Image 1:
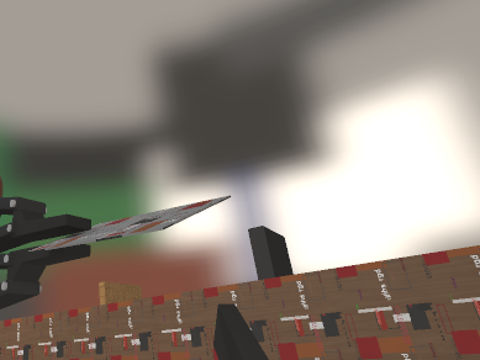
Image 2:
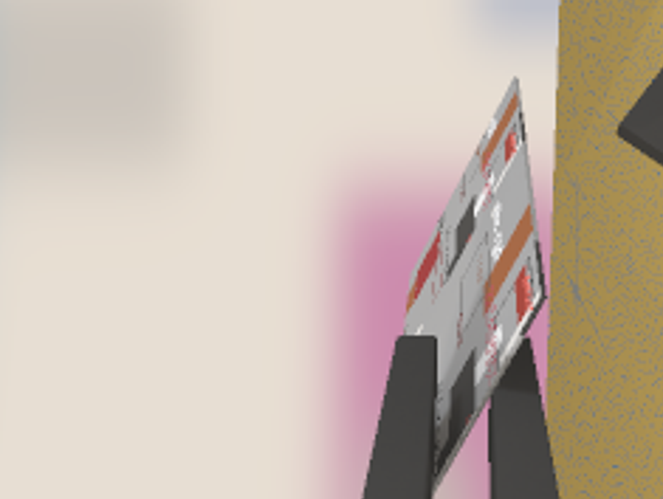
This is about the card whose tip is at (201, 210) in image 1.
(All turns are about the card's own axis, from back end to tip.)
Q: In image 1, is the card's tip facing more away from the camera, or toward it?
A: toward
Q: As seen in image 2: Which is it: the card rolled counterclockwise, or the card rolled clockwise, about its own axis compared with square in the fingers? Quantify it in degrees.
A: 25 degrees clockwise
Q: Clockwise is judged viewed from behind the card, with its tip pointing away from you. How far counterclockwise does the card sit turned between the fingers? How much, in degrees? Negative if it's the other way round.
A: -25
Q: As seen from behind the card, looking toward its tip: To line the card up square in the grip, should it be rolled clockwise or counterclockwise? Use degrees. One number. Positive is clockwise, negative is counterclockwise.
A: -25
